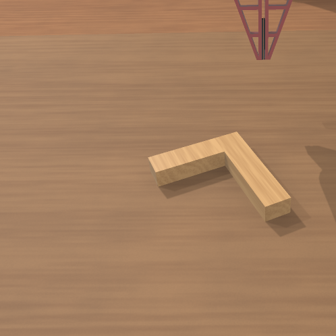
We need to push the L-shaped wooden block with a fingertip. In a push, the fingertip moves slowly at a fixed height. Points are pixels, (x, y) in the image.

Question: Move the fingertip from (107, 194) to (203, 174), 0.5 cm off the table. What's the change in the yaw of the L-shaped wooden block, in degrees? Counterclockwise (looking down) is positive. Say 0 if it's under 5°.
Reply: 0
